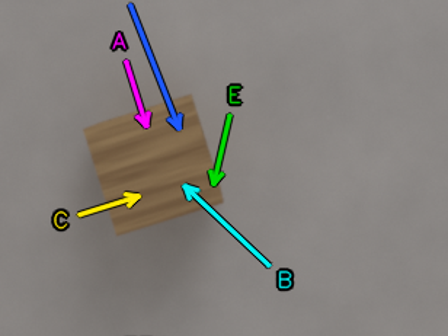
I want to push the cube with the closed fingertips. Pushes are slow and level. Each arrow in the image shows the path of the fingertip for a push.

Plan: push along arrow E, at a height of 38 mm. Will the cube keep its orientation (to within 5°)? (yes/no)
no
